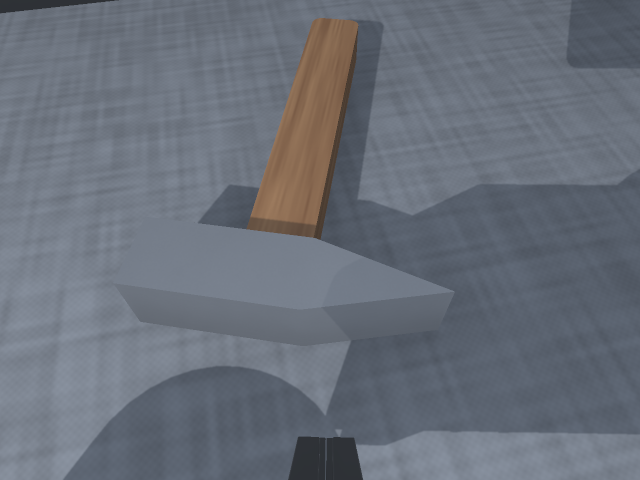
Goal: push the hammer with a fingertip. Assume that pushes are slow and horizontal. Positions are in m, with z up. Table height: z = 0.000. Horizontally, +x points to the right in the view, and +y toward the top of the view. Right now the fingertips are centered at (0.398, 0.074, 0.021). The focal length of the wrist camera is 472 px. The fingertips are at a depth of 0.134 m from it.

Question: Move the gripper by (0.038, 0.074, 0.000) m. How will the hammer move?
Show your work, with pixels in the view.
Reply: The push goes from (325, 469) to (426, 253).
In the view, it goes mostly up.
The center of mass is at (265, 268). Projected to the push's height, it's at (263, 258).
The push's line passes right of the center of mass.
Pushing up, right of the center of mass, turns it counterclockwise.
Answer: It slides, and turns counterclockwise by about 25° (seen from above).
